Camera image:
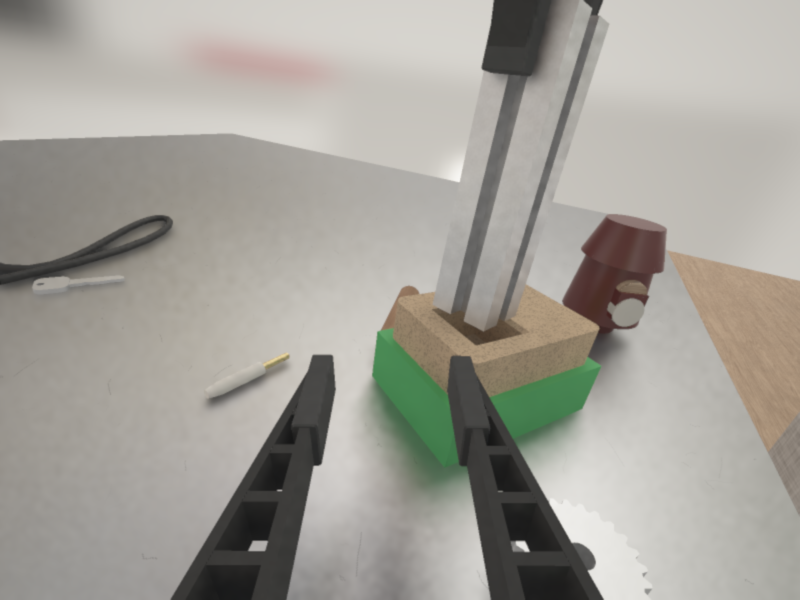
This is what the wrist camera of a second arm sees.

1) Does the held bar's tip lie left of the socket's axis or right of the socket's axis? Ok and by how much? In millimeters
Left, 3.8 mm

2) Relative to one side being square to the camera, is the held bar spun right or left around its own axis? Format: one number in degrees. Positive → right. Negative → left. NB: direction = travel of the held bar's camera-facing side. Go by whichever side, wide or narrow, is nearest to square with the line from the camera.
-27

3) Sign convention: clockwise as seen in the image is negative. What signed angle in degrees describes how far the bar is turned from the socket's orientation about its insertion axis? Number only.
16

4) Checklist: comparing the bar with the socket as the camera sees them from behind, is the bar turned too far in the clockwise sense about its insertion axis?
No

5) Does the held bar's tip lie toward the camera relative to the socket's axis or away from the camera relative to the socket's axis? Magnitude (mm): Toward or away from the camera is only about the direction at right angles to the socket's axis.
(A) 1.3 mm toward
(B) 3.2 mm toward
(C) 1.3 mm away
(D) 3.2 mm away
D

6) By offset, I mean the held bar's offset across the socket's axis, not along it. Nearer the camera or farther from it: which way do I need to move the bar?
Nearer the camera.

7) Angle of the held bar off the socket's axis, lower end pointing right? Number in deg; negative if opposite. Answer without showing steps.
-1

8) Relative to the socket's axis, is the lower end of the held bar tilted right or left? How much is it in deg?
Left, 1°

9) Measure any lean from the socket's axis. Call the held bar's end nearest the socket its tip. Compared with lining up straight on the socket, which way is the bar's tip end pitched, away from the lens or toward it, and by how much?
Toward the lens, 3°

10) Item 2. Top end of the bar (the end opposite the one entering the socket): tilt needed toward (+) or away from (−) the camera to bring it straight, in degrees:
3°
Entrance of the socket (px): (479, 320)
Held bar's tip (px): (474, 310)
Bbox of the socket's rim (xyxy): [436, 302, 524, 342]
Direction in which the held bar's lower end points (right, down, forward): [-0.16, 0.89, 0.43]
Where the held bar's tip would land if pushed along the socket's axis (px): (473, 315)
